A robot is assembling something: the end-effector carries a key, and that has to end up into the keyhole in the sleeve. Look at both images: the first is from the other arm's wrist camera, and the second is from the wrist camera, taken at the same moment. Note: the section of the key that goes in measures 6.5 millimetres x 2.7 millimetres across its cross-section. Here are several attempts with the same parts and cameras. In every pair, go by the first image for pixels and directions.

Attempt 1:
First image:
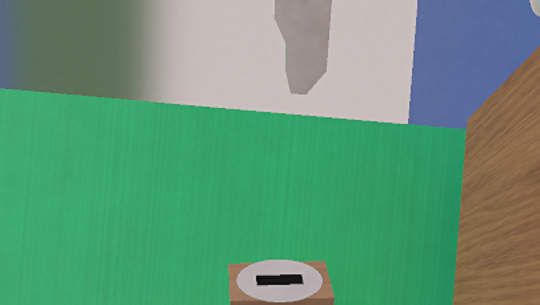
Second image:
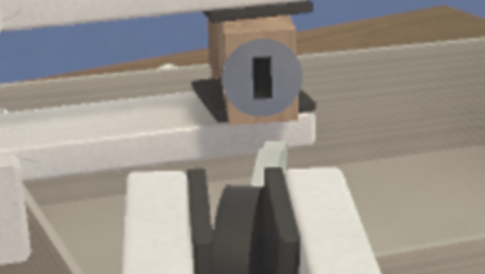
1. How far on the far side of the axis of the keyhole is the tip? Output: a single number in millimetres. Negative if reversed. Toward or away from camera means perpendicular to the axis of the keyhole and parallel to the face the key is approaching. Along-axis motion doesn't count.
-0.2
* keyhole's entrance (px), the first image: [279, 280]
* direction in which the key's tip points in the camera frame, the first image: [-0.03, 0.71, 0.70]

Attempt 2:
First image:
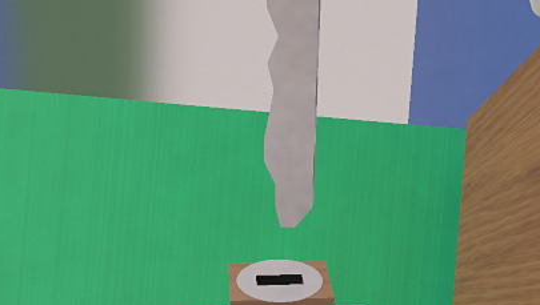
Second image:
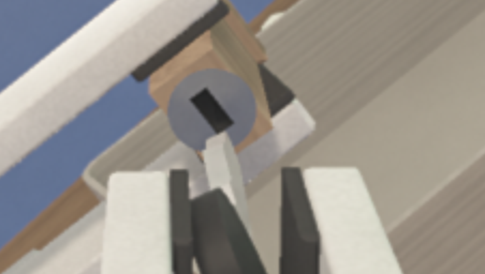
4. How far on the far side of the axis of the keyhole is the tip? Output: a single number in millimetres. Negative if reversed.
0.0
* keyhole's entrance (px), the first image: [279, 280]
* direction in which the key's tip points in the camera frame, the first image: [-0.01, 0.84, 0.55]

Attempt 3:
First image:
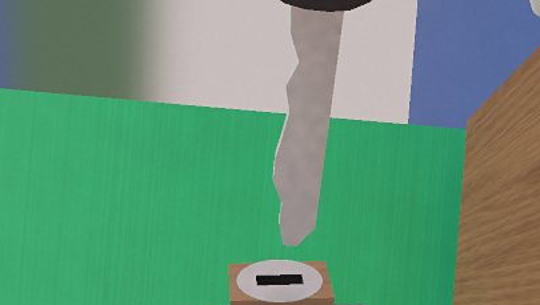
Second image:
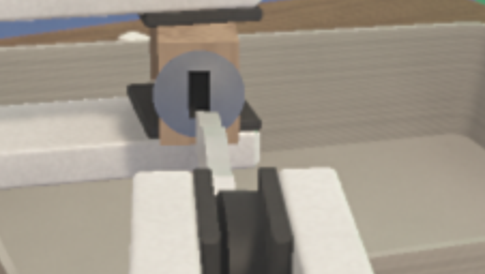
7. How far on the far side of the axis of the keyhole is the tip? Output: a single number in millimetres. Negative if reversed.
+0.9
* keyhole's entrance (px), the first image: [279, 280]
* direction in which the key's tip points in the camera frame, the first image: [-0.10, 0.85, 0.51]

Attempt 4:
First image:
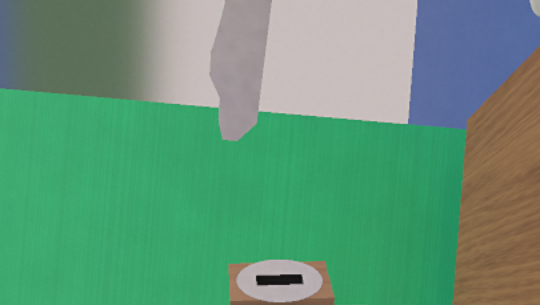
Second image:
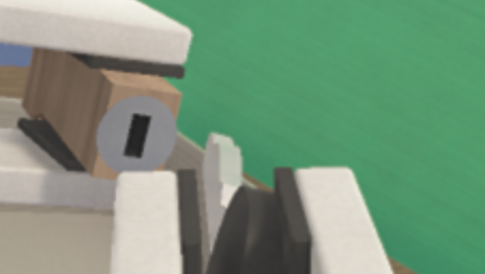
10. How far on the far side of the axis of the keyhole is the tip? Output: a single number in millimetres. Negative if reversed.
+3.1
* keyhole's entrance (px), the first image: [279, 280]
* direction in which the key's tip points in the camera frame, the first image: [-0.13, 0.63, 0.76]

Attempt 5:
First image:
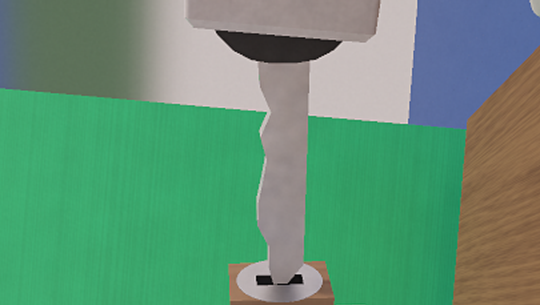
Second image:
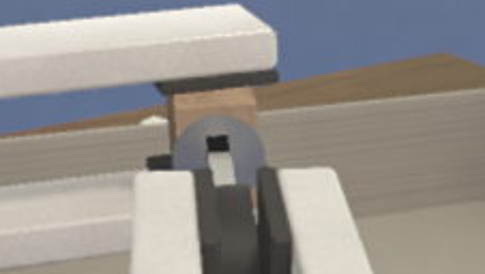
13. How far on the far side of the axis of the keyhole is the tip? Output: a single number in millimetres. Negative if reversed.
0.0
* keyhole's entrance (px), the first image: [279, 280]
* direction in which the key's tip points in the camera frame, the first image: [-0.01, 0.83, 0.55]
